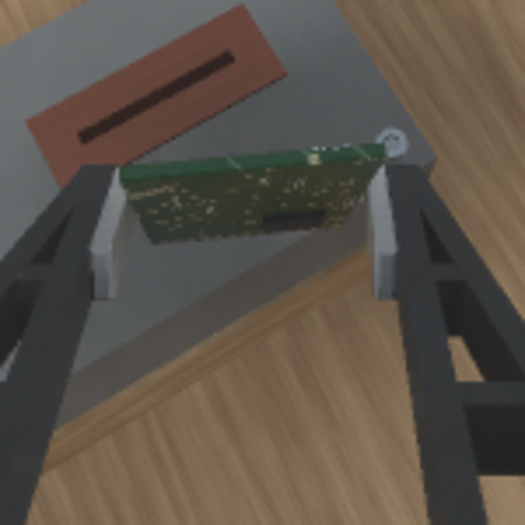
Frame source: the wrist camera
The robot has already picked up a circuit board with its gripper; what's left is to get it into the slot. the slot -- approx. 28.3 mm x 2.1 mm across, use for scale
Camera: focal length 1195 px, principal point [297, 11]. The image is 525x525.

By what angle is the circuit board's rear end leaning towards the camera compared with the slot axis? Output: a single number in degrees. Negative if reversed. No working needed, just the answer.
6.5
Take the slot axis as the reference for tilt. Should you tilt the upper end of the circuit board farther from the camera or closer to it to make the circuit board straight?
farther
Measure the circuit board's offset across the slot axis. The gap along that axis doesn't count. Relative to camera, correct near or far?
Far
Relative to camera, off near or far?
Near
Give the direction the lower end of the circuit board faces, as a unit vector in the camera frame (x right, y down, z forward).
[-0.05, 0.30, 0.95]
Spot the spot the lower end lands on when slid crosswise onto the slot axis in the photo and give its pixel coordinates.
[149, 71]
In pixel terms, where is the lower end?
[246, 231]
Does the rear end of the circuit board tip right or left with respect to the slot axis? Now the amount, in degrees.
1.3° right
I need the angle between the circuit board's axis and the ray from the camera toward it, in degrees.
7.4
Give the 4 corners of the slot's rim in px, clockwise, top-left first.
[77, 133], [228, 50], [235, 60], [83, 144]
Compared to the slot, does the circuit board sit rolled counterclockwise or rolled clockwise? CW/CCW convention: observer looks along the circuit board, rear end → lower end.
Clockwise
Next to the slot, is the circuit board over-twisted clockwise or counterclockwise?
clockwise
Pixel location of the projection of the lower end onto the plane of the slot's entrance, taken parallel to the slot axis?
[249, 248]
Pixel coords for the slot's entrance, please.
[157, 96]
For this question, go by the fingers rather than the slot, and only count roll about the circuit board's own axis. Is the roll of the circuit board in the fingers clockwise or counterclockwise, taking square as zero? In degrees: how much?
5.8° counterclockwise
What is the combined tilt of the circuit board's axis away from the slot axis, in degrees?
6.6
